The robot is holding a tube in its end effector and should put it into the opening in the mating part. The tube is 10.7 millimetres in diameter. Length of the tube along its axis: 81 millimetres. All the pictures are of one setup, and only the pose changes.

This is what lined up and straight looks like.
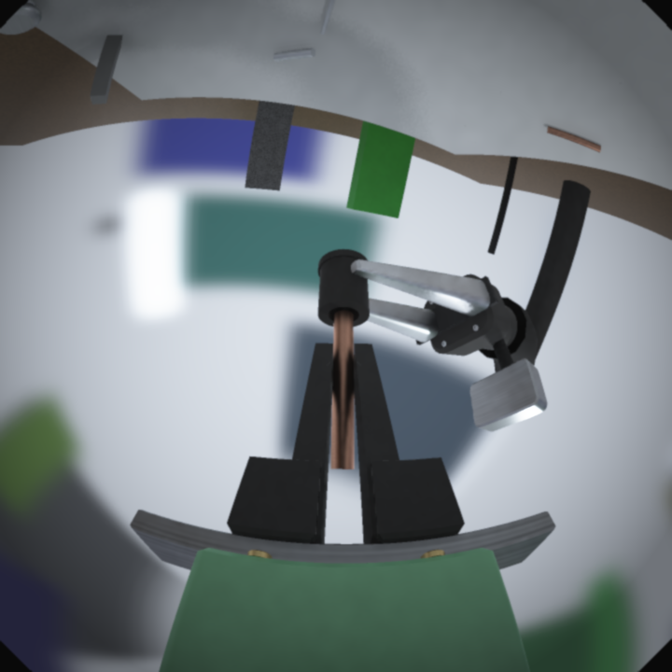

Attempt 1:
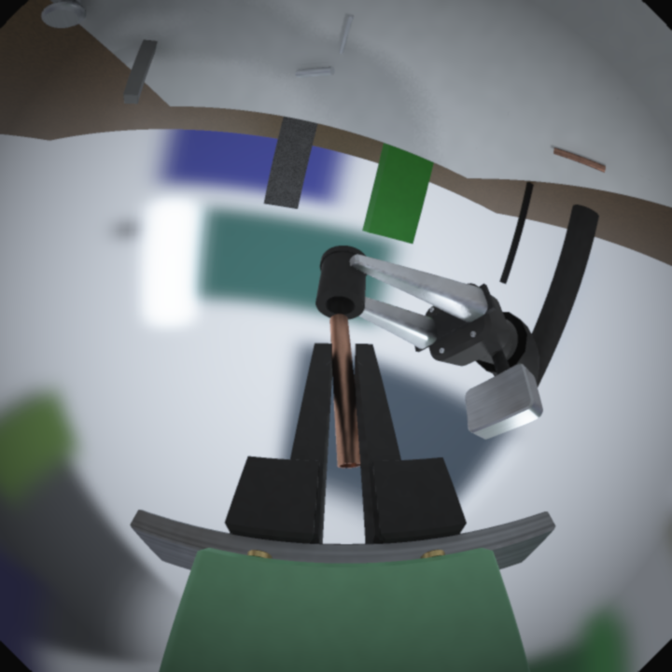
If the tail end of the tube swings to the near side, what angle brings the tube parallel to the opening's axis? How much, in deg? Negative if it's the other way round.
-7

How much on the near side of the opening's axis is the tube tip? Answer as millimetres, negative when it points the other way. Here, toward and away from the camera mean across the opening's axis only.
-2.1
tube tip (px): x=338, y=320
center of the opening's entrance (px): x=340, y=305
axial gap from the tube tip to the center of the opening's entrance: 9.1 mm

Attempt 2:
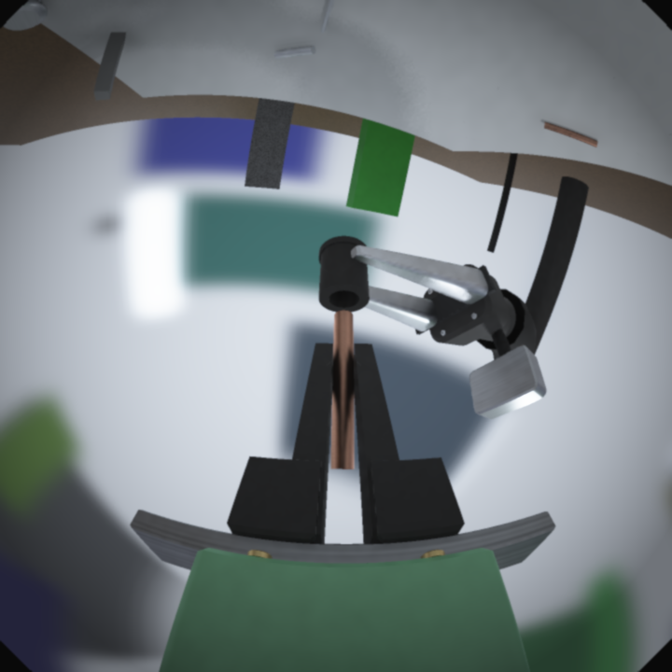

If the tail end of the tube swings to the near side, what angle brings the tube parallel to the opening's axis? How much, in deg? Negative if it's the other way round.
0

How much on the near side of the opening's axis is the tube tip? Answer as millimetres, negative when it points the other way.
-1.8
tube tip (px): x=343, y=315
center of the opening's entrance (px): x=344, y=299
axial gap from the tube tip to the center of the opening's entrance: 9.7 mm

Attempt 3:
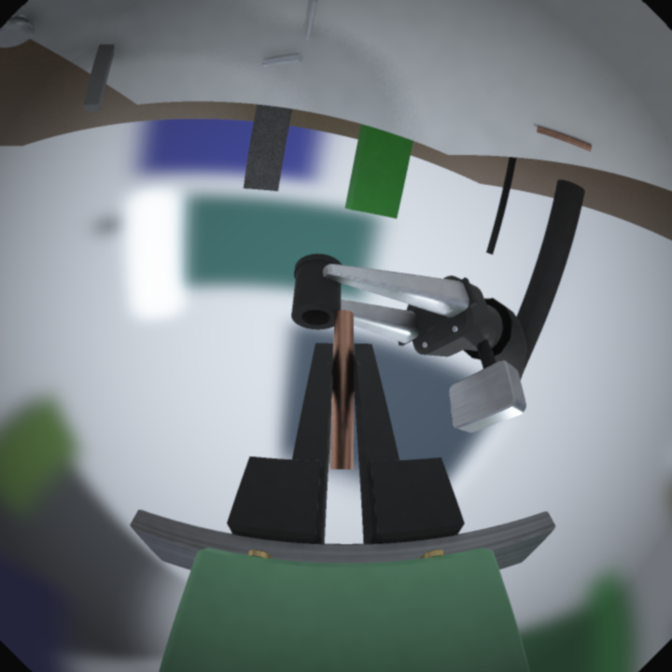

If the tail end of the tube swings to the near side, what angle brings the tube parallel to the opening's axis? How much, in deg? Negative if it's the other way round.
2

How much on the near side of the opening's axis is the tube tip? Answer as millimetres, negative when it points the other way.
7.5
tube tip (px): x=344, y=314
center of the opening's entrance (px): x=316, y=317
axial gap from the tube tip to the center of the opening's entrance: 2.1 mm
